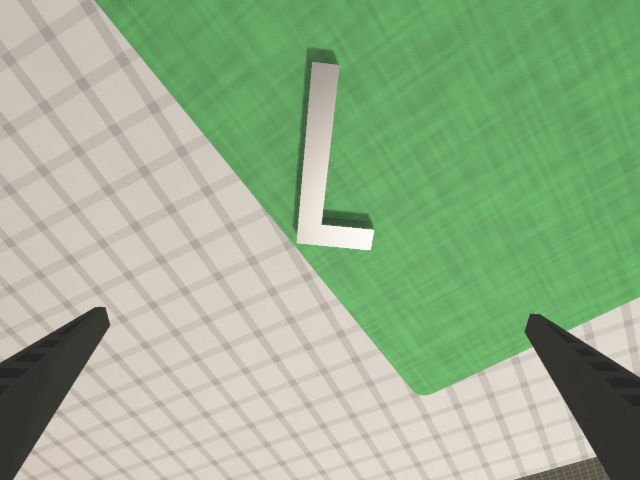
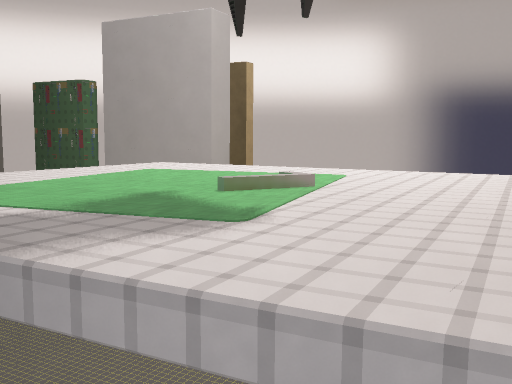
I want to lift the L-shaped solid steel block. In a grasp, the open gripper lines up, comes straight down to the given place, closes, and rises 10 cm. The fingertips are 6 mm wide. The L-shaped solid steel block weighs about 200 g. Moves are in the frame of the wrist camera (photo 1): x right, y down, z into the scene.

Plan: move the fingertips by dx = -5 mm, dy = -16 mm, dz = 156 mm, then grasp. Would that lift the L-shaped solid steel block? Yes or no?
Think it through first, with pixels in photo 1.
Open fingertips: [231, 244] and [392, 247]
Their height above the table: 9 mm
Way in: clear.
The fingers overlap it by 4 mm from their tips.
They only catch its edge, so the first finger pushes it aside.
Answer: No
